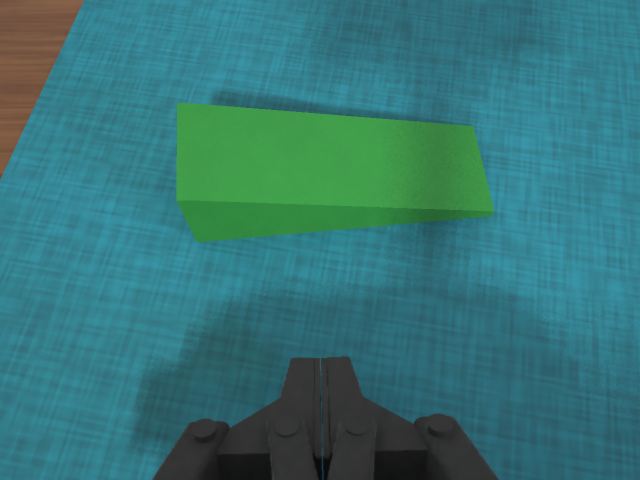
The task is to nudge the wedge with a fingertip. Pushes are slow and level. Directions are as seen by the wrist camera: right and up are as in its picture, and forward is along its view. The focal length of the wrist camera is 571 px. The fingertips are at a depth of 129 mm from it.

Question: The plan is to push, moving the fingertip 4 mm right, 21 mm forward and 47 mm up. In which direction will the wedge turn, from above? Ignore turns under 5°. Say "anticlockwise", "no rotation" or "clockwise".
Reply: anticlockwise

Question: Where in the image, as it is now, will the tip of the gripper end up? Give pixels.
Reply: (334, 181)

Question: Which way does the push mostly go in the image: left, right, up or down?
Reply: up

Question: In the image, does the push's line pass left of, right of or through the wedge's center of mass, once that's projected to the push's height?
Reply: Right of it
